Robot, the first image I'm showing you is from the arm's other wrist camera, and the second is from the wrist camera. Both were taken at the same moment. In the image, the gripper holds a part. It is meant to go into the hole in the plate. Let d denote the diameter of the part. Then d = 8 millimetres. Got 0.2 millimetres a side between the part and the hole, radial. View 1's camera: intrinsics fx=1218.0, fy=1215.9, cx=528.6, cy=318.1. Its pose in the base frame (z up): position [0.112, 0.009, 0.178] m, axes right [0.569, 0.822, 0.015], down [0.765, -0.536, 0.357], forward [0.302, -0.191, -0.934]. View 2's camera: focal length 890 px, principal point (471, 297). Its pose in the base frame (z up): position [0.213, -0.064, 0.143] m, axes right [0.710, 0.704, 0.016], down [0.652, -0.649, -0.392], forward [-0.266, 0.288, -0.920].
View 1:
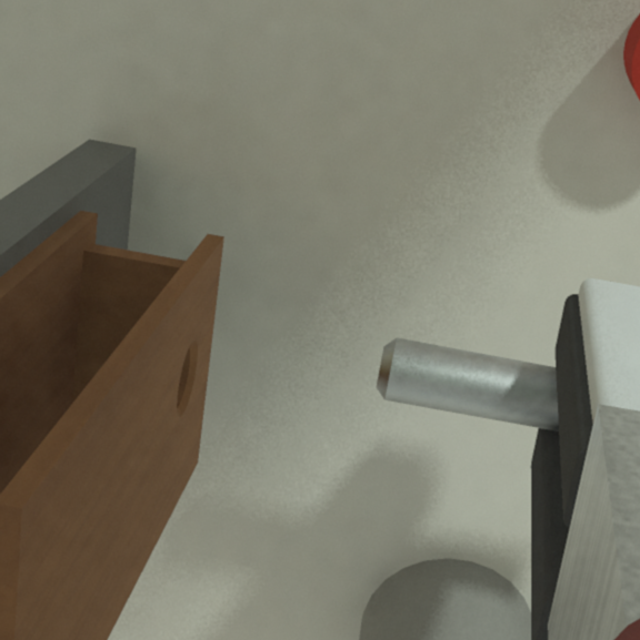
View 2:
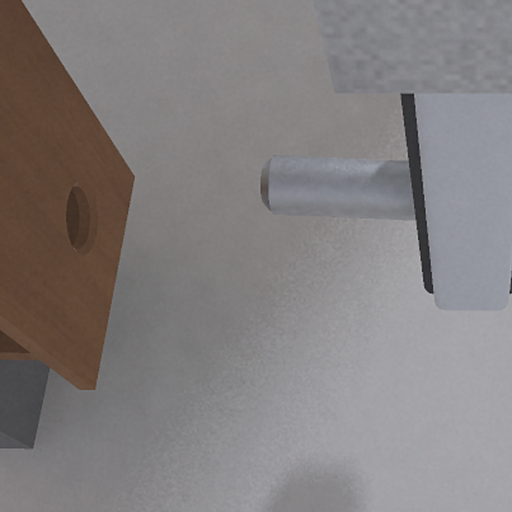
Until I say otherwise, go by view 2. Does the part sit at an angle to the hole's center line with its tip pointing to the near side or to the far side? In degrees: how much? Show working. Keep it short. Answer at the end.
Tip at (264, 184)
10 mm back along its center line: (338, 187)
If it were straight, that would be at (338, 185)
The difference has a component of 0.1 px to the far side
At about 1.06 px/mm, that's 0.1 / 1.06 = 0.1 mm
Its back end leans asin(0.1 / 10) = 1° that way, so its tip points to the near side
=> 1 degree to the near side
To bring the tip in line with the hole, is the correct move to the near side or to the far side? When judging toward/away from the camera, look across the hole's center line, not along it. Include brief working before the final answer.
View 2: tip at (264, 184), hole at (82, 218)
View 1: tip at (379, 366), hole at (187, 378)
Let g be the gap along the axis, d the offset away from view 2's camera, and s the offset downward in view 2
s ≈ -4.9 mm
In view 2 it looks 22.6 mm out along the axis: 0.92 g + 0.39 d + 0.01 s = 22.6
In view 1 it looks -5.5 mm across the axis (down is positive): -0.82 d + 0.58 s = -5.5
Solving: g = 23.2 mm, d = 3.2 mm
=> near side
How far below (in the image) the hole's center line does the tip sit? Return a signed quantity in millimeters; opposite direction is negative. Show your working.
Tip at (264, 184), hole at (82, 218)
Gap along the axis ≈ 23.2 mm
Pushed straight in, it lands at (91, 181)
Its miss has a component of 37.1 px toward the top of the picture
Scale that way ≈ 7.54 px/mm
Offset = 37.1 / 7.54 = 4.9 mm
=> -4.9
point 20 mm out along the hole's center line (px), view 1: (346, 405)
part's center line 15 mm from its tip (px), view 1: (497, 388)
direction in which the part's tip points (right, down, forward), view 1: [-0.98, -0.19, -0.11]
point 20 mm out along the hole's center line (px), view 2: (234, 220)
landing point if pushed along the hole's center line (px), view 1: (193, 334)
